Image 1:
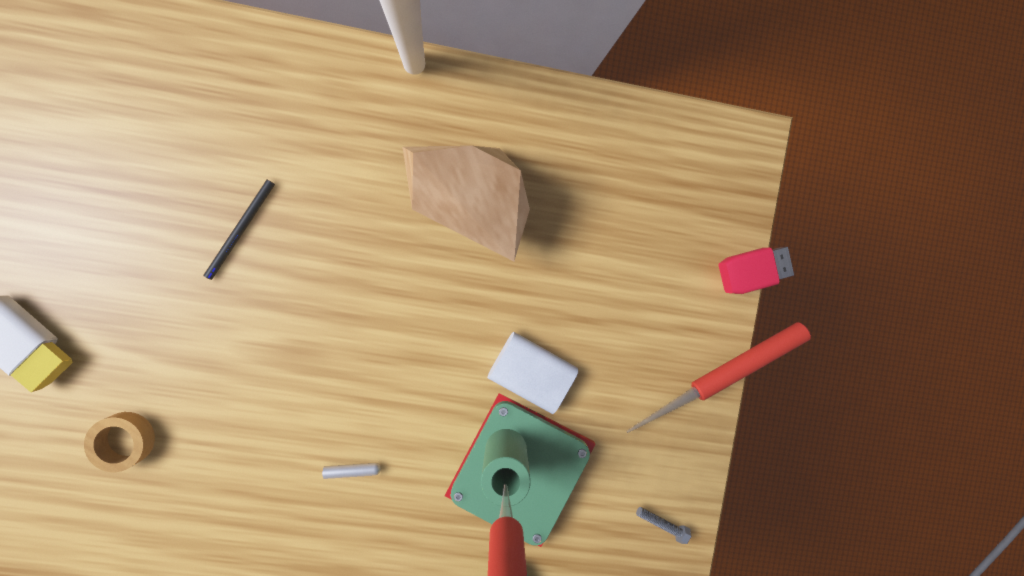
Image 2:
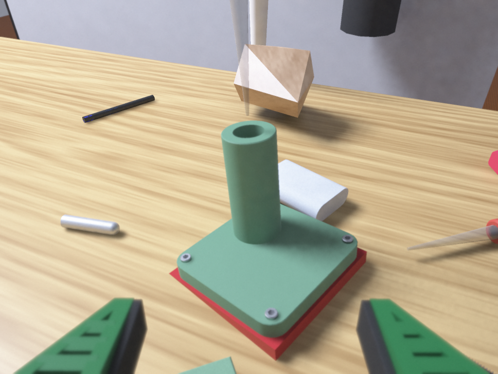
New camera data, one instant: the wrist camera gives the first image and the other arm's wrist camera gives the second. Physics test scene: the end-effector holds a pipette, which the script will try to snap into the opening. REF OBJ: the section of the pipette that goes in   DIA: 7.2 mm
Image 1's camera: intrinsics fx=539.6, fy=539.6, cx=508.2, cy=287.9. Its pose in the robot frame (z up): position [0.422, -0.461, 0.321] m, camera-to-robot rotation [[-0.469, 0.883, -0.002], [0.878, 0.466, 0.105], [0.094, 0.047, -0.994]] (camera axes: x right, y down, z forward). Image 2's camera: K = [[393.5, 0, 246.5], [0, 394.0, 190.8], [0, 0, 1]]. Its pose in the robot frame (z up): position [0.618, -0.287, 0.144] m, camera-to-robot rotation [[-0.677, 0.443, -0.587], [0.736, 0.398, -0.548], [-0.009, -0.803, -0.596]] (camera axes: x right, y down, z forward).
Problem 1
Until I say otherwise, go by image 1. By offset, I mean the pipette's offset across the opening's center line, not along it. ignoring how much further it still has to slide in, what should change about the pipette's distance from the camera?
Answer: make it farther
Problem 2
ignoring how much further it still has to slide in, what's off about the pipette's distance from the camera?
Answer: it's too close
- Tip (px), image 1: [505, 485]
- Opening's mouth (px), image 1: [505, 482]
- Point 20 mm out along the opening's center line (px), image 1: [505, 498]
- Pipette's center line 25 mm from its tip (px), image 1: [506, 506]
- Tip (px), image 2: [247, 115]
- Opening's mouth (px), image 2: [248, 131]
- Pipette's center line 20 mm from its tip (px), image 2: [243, 67]
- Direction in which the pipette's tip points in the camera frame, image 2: [0.07, 0.84, 0.53]
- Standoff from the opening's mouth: 7.0 mm
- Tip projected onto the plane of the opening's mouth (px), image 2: [249, 130]
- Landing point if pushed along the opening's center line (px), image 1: [505, 480]
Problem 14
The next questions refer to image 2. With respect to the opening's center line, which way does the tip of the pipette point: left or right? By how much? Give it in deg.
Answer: Left, 0.6°
